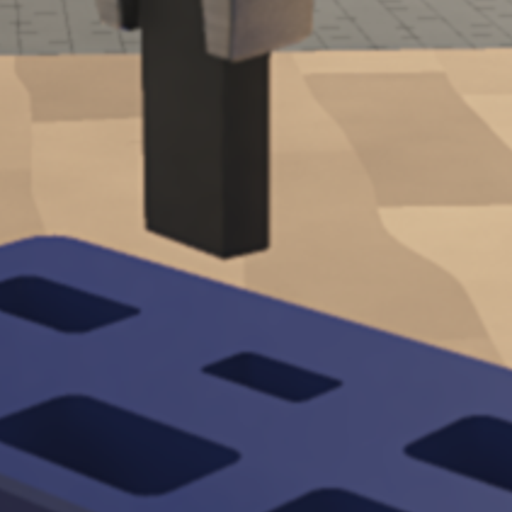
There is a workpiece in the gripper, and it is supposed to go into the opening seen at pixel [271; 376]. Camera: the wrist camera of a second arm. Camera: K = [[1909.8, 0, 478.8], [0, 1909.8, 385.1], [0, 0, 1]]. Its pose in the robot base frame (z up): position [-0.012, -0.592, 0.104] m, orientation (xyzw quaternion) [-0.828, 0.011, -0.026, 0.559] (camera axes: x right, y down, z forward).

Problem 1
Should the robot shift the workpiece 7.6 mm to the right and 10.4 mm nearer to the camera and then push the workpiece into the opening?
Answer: No. That move goes the wrong way. Roll the workpiece 7° anticlockwise, as seen from its upper end. Shift the workpiece 7.6 mm to the right and 10.4 mm further from the camera. Then slide it straight in.
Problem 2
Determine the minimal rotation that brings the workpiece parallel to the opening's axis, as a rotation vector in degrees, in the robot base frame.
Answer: [1, -1, 0]
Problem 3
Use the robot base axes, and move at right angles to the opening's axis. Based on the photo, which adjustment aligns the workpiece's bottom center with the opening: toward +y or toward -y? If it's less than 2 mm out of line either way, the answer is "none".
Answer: +y
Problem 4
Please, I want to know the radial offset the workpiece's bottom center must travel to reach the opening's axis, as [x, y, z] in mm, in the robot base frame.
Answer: [6.9, 10.9, 0.0]
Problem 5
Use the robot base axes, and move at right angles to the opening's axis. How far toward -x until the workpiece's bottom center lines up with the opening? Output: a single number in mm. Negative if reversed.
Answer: -6.9
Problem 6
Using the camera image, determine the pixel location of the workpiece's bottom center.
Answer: [206, 241]
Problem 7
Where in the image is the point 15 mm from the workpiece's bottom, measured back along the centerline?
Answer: [205, 115]
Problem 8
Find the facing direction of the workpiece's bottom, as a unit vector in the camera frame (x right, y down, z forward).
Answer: [-0.04, 0.93, 0.36]
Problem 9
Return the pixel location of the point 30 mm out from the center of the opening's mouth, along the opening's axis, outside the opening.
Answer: [269, 147]
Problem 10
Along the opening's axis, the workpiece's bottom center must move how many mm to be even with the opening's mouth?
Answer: 21.4 mm
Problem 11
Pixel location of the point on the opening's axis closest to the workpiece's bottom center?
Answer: [269, 214]
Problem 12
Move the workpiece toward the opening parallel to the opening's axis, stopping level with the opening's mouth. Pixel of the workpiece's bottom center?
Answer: [210, 408]
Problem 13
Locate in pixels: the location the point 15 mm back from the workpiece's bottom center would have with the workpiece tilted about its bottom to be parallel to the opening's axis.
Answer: [203, 116]
